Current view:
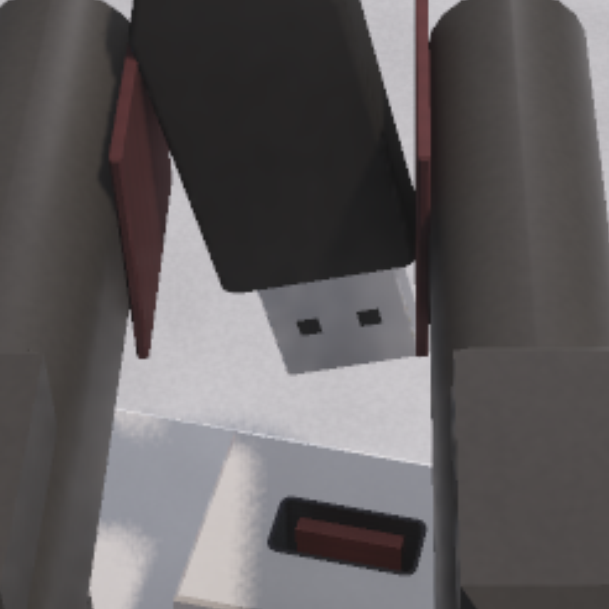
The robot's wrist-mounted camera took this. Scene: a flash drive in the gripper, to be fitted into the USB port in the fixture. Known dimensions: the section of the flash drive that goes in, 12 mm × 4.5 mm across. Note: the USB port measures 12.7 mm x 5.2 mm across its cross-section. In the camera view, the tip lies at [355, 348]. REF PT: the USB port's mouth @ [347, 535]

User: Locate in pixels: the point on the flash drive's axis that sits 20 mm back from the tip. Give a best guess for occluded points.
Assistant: [299, 181]
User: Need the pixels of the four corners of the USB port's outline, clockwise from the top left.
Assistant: [285, 499], [424, 524], [411, 573], [269, 546]
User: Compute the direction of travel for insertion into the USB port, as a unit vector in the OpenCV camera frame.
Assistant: [-0.02, 0.78, 0.62]
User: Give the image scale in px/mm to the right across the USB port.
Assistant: 11.3
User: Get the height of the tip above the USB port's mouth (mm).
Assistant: 12.8
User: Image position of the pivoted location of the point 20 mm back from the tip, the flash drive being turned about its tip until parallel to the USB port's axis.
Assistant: [352, 183]
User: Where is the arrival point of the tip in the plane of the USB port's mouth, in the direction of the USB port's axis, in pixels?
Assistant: [356, 441]
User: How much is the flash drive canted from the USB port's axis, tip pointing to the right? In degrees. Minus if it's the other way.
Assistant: 13
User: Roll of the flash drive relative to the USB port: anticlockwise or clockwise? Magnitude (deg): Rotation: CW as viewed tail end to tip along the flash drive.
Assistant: 13° anticlockwise
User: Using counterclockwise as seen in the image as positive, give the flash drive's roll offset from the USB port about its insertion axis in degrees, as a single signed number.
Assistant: 13
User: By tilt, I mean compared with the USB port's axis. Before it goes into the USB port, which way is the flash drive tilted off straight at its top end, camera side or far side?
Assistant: Far side
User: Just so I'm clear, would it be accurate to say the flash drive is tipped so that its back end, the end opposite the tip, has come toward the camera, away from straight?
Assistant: No
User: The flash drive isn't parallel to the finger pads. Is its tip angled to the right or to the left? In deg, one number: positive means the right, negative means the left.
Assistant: 12
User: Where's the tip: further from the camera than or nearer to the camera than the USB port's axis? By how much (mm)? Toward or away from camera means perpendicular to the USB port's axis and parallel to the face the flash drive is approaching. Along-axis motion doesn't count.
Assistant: 10.3 mm further
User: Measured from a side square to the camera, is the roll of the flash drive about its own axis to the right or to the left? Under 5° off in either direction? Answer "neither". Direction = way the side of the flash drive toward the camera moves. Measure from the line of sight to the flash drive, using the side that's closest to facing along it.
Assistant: Left
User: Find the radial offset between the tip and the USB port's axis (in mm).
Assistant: 10.4
